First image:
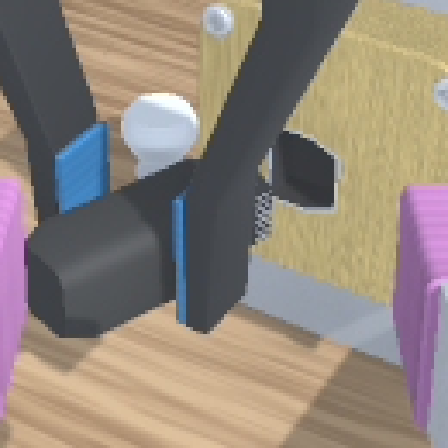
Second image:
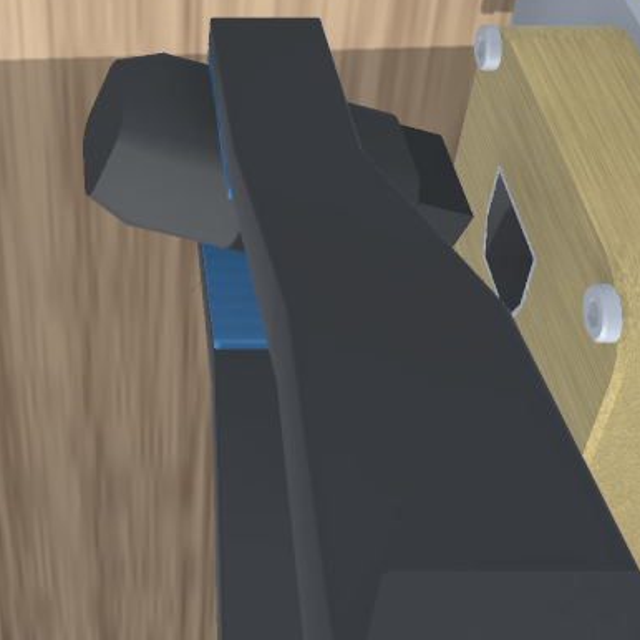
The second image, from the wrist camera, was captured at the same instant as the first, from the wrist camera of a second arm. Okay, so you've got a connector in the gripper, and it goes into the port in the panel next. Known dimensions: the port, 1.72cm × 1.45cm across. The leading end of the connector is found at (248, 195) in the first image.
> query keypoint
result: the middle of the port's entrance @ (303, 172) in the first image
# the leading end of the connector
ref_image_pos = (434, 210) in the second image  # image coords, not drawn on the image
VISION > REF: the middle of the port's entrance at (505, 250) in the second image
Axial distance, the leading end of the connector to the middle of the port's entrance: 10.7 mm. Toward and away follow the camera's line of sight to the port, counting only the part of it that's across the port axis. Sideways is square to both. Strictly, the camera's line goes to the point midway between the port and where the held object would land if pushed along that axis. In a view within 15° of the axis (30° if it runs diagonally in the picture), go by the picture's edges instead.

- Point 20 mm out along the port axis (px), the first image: (252, 224)
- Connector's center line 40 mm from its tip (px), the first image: (82, 273)
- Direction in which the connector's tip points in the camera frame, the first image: [0.76, -0.26, 0.59]
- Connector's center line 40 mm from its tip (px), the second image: (165, 142)
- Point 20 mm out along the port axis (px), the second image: (363, 250)
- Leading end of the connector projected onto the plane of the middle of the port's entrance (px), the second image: (511, 210)
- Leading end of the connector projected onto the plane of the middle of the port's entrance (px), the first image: (275, 169)

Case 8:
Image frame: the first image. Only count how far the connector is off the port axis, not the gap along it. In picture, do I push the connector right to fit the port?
Yes

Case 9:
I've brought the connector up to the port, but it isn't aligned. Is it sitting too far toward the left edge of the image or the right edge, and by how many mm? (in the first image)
The left edge, 4.4 mm

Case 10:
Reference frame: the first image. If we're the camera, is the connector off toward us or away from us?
away from us

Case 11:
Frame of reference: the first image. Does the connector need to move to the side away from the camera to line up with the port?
No

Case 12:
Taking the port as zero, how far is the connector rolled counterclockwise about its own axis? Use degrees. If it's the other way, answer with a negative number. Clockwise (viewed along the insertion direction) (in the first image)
1

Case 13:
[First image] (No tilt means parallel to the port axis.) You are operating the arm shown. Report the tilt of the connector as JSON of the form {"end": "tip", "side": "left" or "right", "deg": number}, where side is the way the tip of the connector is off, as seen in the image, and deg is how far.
{"end": "tip", "side": "right", "deg": 16}

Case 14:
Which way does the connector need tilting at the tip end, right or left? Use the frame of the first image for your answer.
Left

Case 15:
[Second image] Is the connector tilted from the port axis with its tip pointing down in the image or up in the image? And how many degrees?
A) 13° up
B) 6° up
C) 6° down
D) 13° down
D
